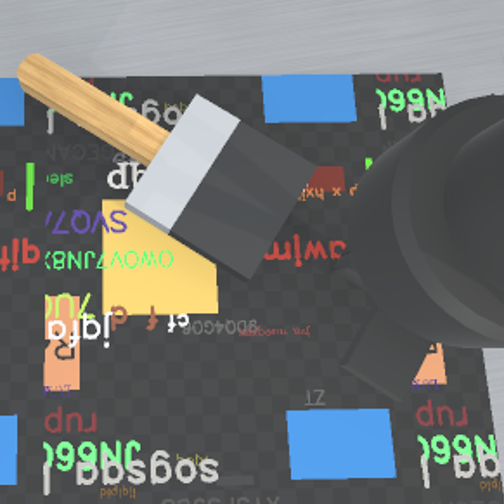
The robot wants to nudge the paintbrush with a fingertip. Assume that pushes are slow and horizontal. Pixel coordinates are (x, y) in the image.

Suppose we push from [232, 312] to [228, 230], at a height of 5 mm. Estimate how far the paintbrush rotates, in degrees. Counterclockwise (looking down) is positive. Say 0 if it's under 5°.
13
